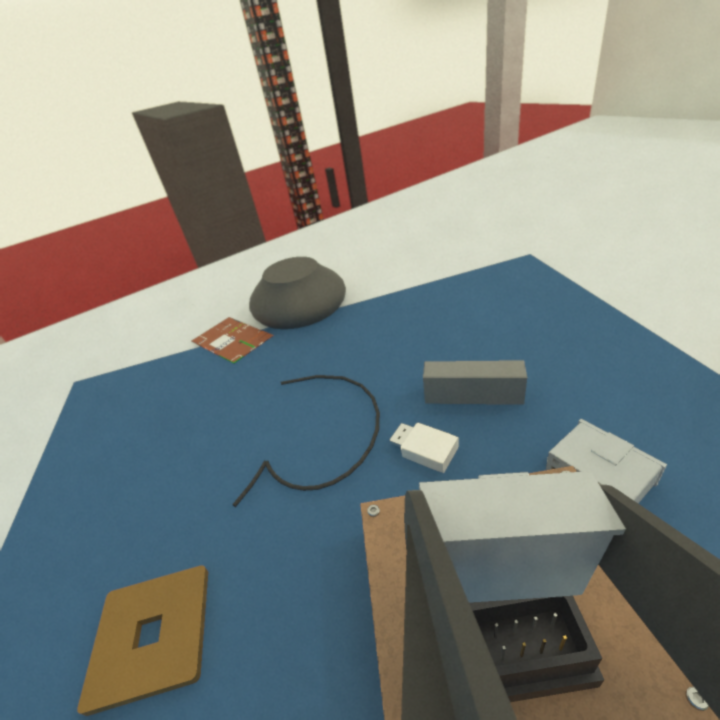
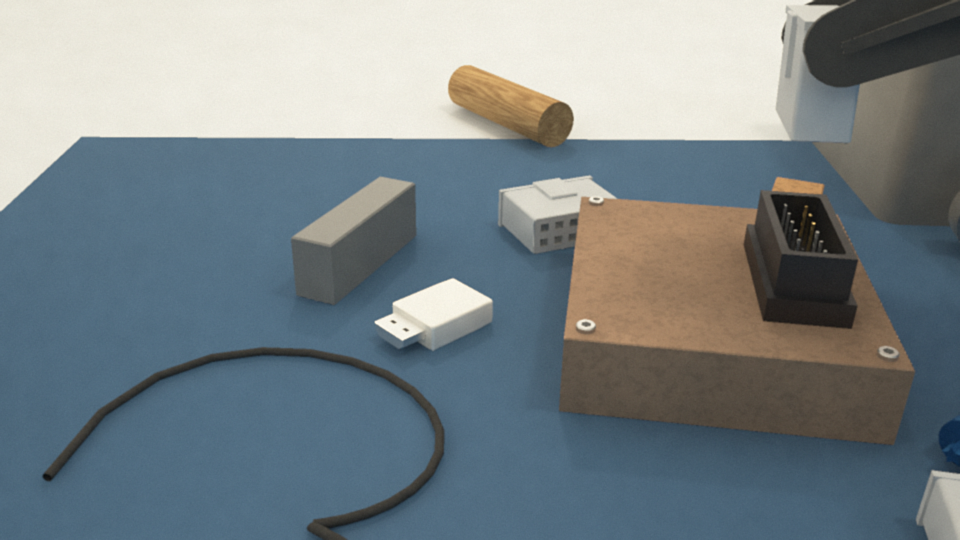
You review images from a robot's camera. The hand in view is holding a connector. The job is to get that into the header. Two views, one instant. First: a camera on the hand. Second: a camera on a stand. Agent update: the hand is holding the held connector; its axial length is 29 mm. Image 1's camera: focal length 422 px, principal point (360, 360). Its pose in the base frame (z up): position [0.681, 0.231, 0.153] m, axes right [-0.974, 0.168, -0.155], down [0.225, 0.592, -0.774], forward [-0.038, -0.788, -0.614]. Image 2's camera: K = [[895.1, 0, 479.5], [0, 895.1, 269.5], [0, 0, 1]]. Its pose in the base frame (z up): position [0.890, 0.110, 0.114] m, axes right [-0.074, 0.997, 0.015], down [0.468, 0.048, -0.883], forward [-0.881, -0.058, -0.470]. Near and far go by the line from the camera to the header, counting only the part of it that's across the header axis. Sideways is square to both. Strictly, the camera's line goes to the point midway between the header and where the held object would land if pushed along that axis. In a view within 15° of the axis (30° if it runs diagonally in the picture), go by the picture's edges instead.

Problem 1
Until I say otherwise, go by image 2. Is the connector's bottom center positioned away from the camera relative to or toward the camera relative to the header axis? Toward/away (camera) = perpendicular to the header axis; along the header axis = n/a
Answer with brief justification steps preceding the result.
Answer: Image 2: bottom at (810, 125), header at (805, 222)
Image 1: bottom at (498, 571), header at (510, 632)
Let g be the gap along the axis, d the offset away from image 2's camera, and s the offset to the right in image 2
s ≈ -3.8 mm
In image 2 it looks 25.6 mm out along the axis: 0.92 g + 0.39 d = 25.6
In image 1 it looks -5.4 mm across the axis (right is positive): 0.95 d + 0.3 s = -5.4
Solving: g = 29.7 mm, d = -4.5 mm
Answer: Toward
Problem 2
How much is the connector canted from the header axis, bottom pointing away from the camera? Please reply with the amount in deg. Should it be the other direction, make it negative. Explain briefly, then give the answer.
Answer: Bottom at (810, 125)
20 mm back along its center line: (820, 48)
If it were straight, that would be at (824, 50)
The difference has a component of 1.7 px away from the camera
At about 0.91 px/mm, that's 1.7 / 0.91 = 1.9 mm
Its back end leans asin(1.9 / 20) = 5° that way, so its bottom points toward the camera
Answer: -5
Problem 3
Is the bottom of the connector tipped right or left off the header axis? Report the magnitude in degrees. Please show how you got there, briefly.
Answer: Bottom at (810, 125)
20 mm back along its center line: (820, 48)
If it were straight, that would be at (824, 50)
The difference has a component of 4.5 px left
At about 4.1 px/mm, that's 4.5 / 4.1 = 1.1 mm
Its back end leans asin(1.1 / 20) = 3° that way, so its bottom points right
Answer: Right, 3°
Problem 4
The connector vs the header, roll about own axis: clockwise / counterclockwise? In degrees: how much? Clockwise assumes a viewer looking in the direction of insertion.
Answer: Clockwise, 3°
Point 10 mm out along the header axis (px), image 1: (512, 619)
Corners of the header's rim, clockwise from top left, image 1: (438, 616), (564, 594), (589, 650), (451, 673)
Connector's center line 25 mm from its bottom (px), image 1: (513, 515)
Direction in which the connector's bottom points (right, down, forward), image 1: [0.06, 0.81, 0.59]
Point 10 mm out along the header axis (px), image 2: (812, 189)
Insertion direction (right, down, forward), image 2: [-0.01, 0.88, 0.47]
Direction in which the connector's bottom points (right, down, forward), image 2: [0.00, 0.93, 0.37]
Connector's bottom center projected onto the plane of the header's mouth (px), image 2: (790, 225)
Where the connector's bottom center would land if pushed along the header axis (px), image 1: (493, 616)
